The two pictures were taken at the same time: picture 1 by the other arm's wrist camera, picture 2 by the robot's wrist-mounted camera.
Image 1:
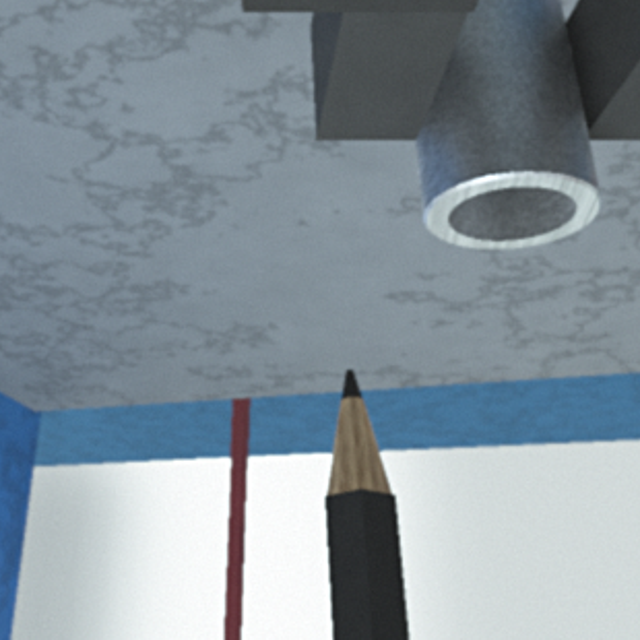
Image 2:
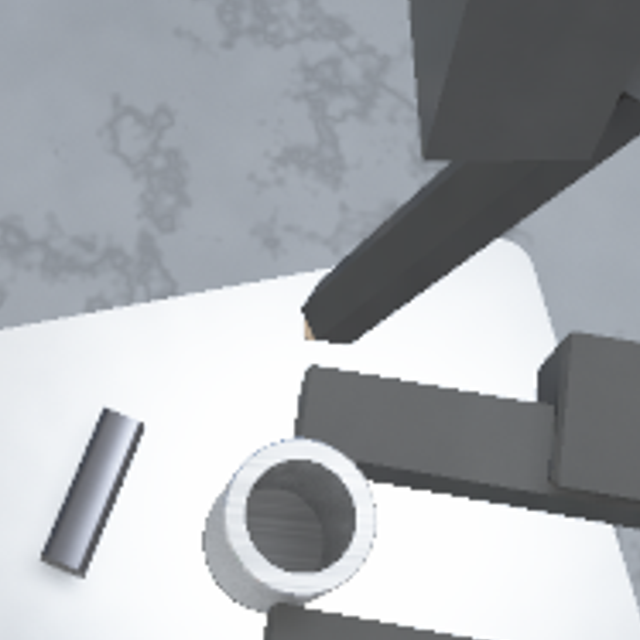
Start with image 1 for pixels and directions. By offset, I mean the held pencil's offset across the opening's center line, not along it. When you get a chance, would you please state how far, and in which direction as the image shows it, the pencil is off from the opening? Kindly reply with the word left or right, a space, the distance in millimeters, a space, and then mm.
left 22 mm
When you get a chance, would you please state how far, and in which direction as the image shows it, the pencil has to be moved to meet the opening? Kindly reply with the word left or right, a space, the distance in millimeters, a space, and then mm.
right 22 mm
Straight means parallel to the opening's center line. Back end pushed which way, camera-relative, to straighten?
Away from the camera.
